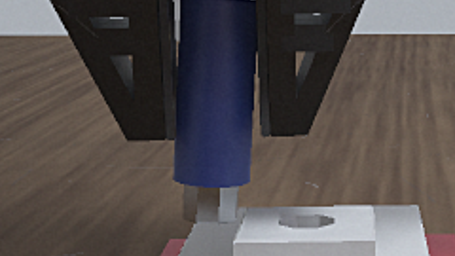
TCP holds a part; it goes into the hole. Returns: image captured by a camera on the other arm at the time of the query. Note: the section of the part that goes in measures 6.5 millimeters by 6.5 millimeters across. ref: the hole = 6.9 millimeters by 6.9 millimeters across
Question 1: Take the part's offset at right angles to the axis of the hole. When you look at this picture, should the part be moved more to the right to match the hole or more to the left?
right
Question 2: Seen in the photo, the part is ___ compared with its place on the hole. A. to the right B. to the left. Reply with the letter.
B
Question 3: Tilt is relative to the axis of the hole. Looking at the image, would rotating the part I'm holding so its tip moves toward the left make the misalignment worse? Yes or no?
Yes
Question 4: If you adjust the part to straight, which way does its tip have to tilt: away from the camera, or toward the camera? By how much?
Away from the camera, 3 degrees
